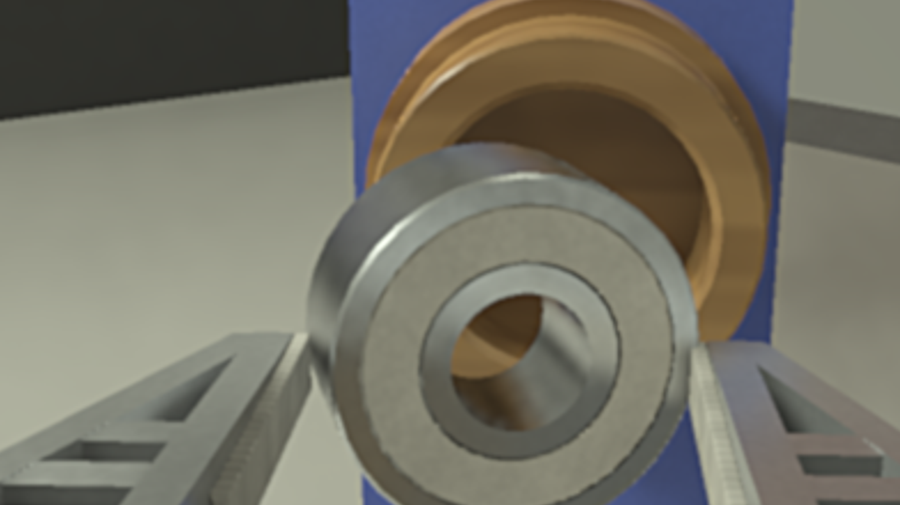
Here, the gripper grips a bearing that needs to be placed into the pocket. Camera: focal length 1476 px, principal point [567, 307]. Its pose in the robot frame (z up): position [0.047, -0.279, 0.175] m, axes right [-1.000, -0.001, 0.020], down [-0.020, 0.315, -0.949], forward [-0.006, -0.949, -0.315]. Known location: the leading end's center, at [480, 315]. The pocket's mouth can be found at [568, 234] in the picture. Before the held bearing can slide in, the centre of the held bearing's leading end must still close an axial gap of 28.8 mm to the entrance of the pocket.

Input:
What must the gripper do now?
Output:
Swing the bearing's back end 17° left and 3° away from the camera, pivoting on its leading end. Shift the bearing 7.0 mm right and 0.8 mm away from the camera. Then slide it straight in.
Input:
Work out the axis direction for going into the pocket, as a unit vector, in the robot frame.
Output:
[0.00, -1.00, 0.00]
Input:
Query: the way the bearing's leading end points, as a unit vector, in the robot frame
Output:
[0.30, -0.95, -0.03]
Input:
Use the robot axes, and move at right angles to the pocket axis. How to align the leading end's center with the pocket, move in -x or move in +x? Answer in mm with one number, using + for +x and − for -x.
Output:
-7.0
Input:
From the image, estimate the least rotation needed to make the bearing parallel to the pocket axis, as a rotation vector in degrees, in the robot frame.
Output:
[-2, 0, -17]
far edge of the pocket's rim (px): [555, 370]
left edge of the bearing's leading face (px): [305, 314]
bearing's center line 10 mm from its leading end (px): [513, 353]
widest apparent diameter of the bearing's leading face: 347 px
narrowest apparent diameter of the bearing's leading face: 321 px
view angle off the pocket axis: 16°
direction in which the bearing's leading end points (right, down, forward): [-0.30, -0.28, 0.91]
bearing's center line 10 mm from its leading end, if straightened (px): [472, 359]
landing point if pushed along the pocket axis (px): [497, 220]
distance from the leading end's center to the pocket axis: 7.1 mm
